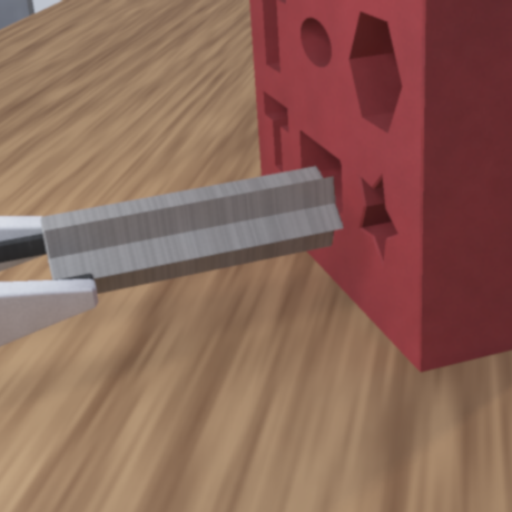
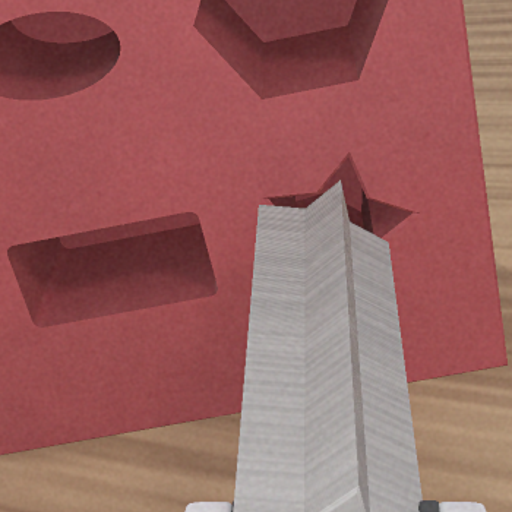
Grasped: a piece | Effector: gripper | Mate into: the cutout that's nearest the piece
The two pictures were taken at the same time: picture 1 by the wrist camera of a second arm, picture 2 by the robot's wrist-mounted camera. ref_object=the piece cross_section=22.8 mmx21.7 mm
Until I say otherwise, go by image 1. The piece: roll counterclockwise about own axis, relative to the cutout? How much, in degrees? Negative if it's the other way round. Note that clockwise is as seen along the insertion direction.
-11

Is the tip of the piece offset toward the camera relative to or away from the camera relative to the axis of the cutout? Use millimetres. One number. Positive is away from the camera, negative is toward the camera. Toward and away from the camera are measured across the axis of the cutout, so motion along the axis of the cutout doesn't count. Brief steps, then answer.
Image 1: tip at [329, 204], cutout at [375, 215]
Image 2: tip at [317, 241], cutout at [338, 228]
Let g be the gap along the axis, d the offset away from image 1's camera, and s the offset downward in image 1
s ≈ -5.4 mm
In image 1 it looks 12.0 mm out along the axis: 0.92 g + 0.38 d = 12.0
In image 2 it looks -3.7 mm across the axis (right is positive): -0.88 d + 0.48 s = -3.7
Solving: g = 12.5 mm, d = 1.3 mm
=> 1.3

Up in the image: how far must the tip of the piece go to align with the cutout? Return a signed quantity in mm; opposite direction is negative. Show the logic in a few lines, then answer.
Tip at [329, 204], cutout at [375, 215]
Gap along the axis ≈ 12.5 mm
Pushed straight in, it lands at [370, 197]
Its miss has a component of 19.4 px up in the image
Scale that way ≈ 3.57 px/mm
Offset = 19.4 / 3.57 = 5.4 mm
=> -5.4

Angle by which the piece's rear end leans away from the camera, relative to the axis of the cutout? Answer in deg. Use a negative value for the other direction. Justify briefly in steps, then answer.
Tip at [329, 204]
50 mm back along its center line: [152, 239]
If it were straight, that would be at [153, 237]
The difference has a component of 1.0 px away from the camera
At about 0.58 px/mm, that's 1.0 / 0.58 = 1.7 mm
Its rear end leans asin(1.7 / 50) = 2° that way, so its tip points toward the camera
=> 2

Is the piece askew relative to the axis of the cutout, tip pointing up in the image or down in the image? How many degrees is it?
0°

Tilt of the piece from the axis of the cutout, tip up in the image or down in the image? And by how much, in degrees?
0°
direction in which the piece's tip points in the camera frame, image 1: [0.95, -0.20, 0.22]
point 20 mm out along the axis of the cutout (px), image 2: [344, 281]
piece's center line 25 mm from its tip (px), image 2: [318, 318]
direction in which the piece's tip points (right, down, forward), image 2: [0.00, -0.54, 0.84]
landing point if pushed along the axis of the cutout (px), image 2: [315, 210]

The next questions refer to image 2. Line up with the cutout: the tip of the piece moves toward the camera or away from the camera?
away

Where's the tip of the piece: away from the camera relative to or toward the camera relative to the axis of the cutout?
toward
